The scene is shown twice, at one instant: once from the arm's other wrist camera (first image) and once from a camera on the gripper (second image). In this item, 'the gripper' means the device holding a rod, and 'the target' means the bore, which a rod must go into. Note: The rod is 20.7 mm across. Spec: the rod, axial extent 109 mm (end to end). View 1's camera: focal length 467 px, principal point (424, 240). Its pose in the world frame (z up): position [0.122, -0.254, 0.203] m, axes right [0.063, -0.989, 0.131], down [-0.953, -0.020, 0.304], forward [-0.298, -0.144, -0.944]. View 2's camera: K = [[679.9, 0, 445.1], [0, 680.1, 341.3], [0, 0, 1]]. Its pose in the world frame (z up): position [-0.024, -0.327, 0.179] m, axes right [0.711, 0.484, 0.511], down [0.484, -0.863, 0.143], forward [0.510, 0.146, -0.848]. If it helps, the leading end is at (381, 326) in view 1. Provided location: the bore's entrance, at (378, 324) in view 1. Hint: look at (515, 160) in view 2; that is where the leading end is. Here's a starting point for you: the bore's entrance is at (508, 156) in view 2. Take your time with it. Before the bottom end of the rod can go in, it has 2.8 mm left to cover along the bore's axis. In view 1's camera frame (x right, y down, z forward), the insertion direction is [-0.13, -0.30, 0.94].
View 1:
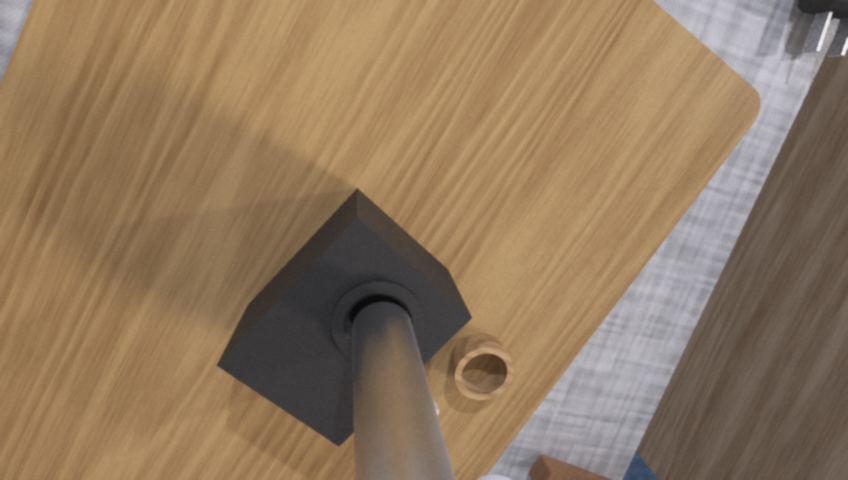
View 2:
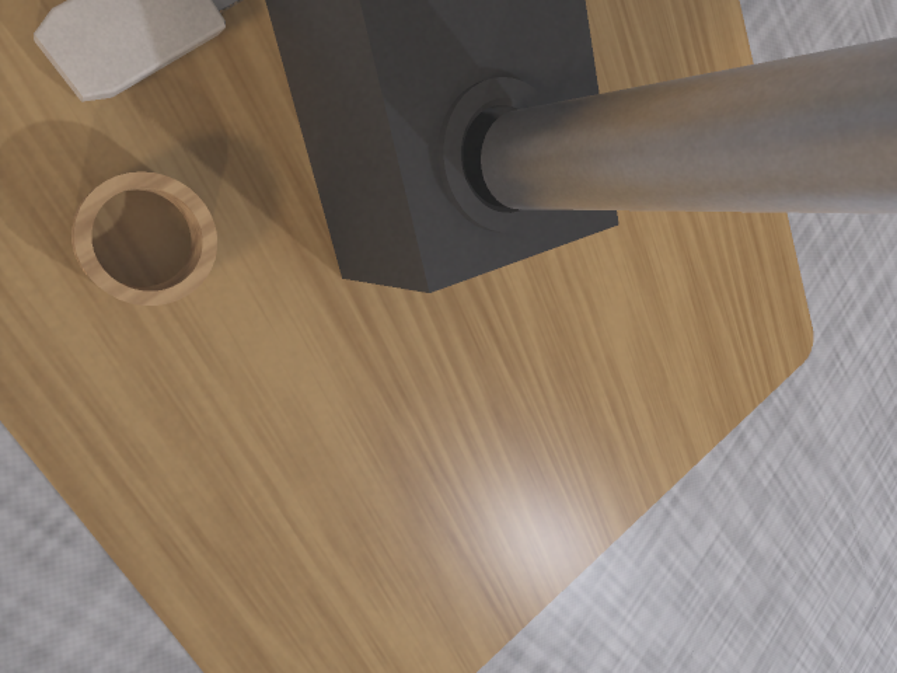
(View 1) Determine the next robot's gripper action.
Shift the rod 1 mm to the left and 1 mm further from the camera. Then slide it straight in.
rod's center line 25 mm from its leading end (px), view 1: (387, 364)
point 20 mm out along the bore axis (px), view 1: (380, 354)
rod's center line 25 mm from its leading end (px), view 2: (595, 153)
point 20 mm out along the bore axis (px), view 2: (568, 147)
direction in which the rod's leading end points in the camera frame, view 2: [-0.51, -0.17, 0.84]
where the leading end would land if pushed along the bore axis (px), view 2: (507, 161)
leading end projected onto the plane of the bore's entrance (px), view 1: (381, 322)
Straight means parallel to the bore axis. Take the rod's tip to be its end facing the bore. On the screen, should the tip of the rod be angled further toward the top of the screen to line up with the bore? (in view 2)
No
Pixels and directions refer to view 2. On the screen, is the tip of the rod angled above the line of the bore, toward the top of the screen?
Yes
